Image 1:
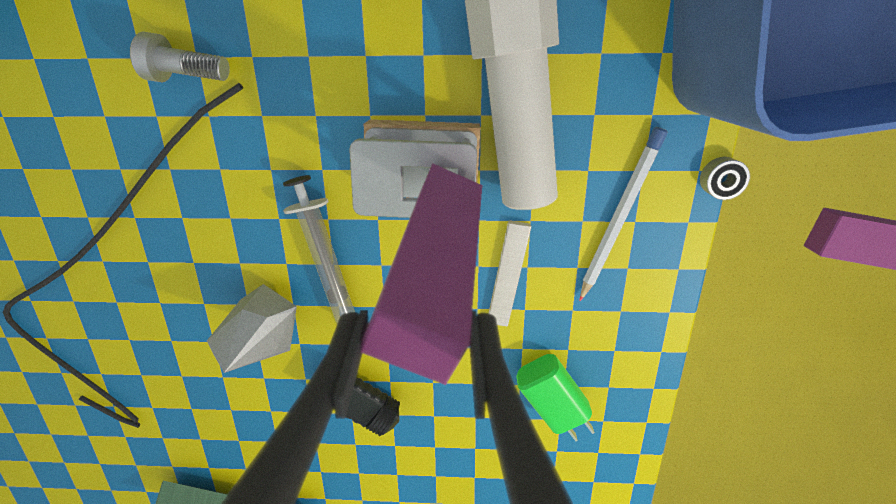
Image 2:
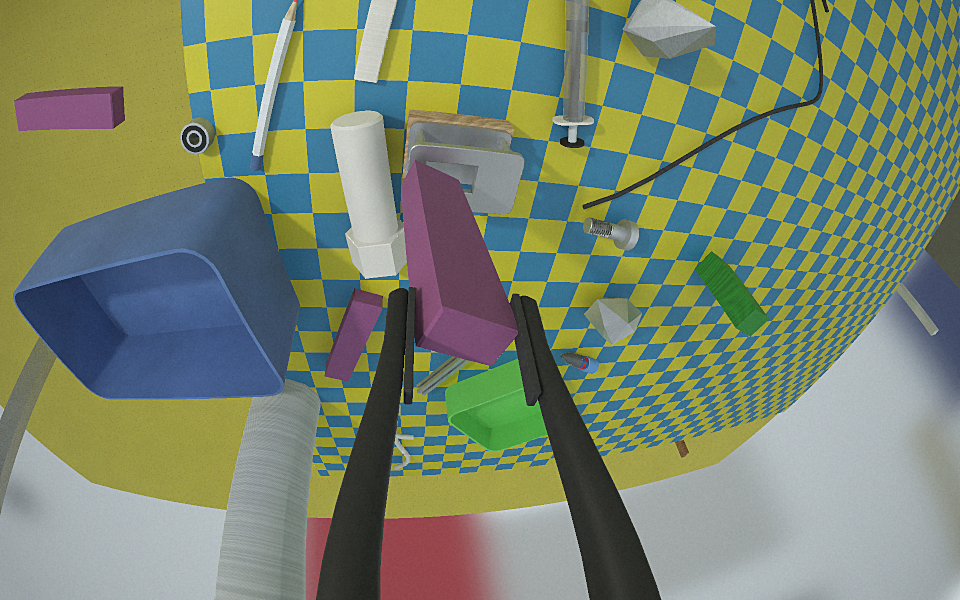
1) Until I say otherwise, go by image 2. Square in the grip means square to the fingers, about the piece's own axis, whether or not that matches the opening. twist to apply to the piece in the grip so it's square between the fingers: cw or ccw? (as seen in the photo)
ccw
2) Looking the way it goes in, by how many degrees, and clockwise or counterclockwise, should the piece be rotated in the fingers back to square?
It should be rotated 22.5° counterclockwise back to square.
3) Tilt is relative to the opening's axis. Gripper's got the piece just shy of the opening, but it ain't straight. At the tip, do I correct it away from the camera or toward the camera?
Toward
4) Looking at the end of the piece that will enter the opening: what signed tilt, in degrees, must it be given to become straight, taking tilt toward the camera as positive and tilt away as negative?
4.9°
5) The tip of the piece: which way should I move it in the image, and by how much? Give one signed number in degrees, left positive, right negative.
-3.5°
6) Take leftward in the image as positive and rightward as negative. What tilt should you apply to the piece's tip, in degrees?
-3.5°
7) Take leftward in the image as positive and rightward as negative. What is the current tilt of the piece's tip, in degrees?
3.5°
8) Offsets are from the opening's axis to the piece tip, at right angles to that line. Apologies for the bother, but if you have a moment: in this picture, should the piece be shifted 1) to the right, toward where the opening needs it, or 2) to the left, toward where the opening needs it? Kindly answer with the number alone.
1
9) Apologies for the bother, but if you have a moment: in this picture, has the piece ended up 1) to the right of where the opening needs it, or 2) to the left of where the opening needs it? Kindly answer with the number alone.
2
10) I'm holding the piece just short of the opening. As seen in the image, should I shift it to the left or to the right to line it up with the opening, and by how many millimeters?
To the right, 10.0 mm
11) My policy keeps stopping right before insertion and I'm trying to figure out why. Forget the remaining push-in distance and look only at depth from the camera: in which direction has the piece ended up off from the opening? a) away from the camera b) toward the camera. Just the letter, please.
b
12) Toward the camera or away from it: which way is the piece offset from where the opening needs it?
Toward
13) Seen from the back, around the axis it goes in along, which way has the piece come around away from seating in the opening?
Clockwise
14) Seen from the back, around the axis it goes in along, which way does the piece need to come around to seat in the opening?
Counterclockwise
